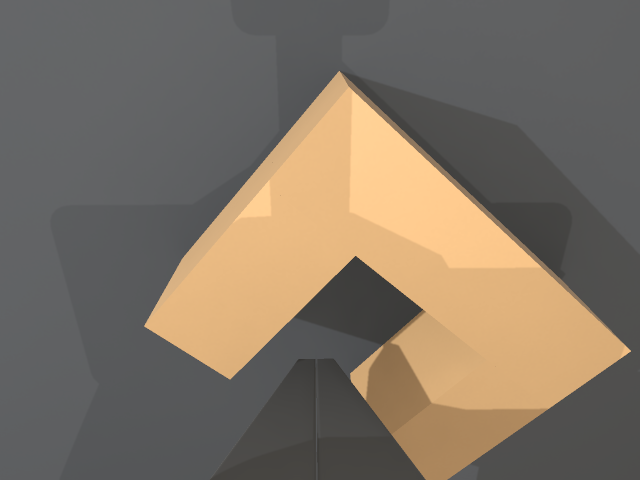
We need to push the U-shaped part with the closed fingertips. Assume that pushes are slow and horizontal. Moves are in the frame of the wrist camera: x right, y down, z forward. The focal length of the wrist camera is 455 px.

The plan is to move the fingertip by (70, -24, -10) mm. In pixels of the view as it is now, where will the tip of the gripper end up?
(618, 278)

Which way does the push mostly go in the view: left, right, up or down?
right

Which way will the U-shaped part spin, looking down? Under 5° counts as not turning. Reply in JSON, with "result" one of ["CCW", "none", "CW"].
{"result": "CCW"}
